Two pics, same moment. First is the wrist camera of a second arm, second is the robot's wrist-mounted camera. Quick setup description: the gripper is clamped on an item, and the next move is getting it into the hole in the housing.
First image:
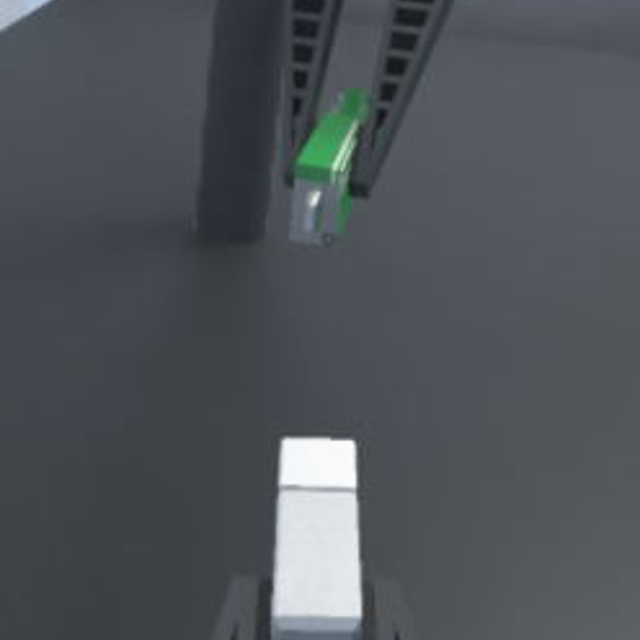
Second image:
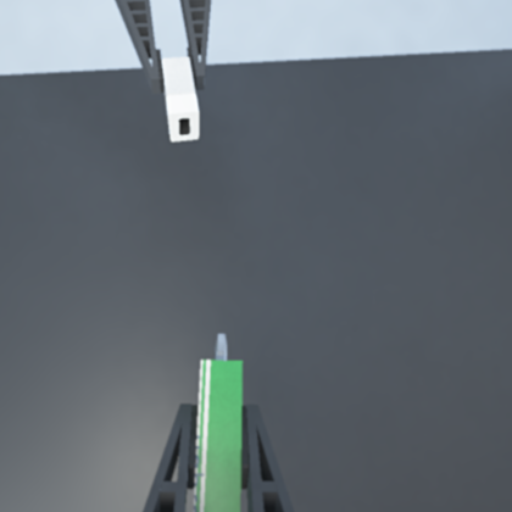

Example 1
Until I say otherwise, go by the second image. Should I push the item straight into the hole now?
Not yet. Tilt the item's tail end 12° right and 6° closer to the camera, pivoting on its leading end. Move the item 1 mm left and 1 mm closer to the camera. Then slide it straight in.
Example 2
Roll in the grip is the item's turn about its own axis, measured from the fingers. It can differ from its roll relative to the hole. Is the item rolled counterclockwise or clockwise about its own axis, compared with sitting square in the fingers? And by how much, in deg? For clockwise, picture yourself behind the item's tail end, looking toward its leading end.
0°
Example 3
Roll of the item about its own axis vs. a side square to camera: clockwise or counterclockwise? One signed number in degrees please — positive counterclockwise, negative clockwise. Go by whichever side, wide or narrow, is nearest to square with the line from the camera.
-2
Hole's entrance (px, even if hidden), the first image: (314, 485)
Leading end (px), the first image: (309, 218)
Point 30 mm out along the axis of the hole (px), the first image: (316, 330)
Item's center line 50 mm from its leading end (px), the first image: (350, 131)
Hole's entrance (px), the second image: (184, 126)
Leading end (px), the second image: (221, 334)
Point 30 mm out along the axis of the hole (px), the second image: (197, 211)
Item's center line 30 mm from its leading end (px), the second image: (216, 483)
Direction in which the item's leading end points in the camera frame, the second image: [0.01, -0.90, 0.45]
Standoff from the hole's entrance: 64 mm
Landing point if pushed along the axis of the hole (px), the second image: (189, 128)
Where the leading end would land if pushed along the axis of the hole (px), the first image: (302, 491)
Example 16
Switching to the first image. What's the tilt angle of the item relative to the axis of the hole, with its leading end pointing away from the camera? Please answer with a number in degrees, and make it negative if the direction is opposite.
-7
